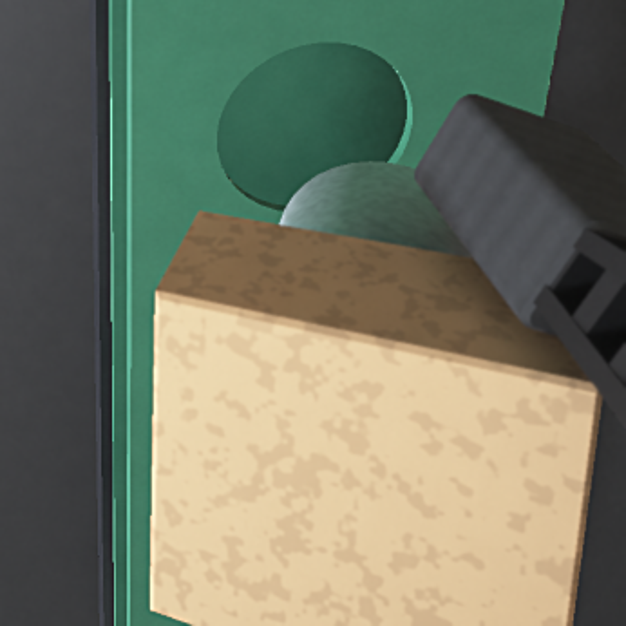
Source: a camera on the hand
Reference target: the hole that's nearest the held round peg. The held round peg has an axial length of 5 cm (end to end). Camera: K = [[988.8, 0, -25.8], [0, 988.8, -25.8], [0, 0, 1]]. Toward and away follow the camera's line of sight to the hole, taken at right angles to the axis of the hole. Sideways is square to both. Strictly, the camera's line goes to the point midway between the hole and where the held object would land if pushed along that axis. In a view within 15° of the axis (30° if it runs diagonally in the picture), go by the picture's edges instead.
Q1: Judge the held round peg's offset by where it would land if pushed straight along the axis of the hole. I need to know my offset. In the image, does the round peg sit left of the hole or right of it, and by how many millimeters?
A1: Left of it, 1.4 mm
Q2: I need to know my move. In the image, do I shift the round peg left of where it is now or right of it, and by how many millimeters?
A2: Right of it, 1.4 mm
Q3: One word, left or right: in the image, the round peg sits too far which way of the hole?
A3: left
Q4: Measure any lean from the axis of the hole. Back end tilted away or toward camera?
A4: toward
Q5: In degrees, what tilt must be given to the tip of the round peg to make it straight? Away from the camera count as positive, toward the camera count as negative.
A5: -23°
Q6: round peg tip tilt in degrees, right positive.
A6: 17
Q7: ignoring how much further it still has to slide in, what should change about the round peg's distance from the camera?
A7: make it closer
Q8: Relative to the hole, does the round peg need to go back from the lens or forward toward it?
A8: Forward toward the lens, 0.7 mm.
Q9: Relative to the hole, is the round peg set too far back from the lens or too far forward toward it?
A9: Too far back from the lens, 0.7 mm.
